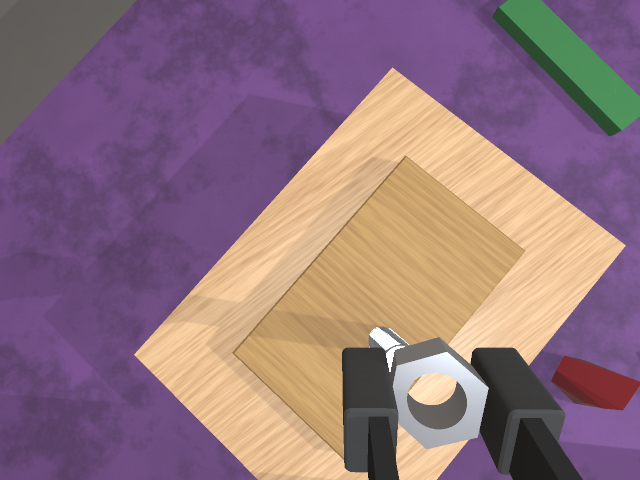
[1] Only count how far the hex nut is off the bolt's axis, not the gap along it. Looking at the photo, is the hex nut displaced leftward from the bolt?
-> No
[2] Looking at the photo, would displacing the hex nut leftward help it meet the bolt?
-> Yes
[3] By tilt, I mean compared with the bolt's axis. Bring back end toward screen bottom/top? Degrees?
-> Toward screen top, 9°
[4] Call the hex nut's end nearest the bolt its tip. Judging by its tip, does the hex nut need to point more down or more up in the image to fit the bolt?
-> down
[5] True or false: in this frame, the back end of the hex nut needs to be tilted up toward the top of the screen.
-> True
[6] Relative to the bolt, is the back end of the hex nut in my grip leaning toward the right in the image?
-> No
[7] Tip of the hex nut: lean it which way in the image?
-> Left
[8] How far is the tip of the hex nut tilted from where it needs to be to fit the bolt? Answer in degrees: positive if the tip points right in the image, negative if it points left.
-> +7°
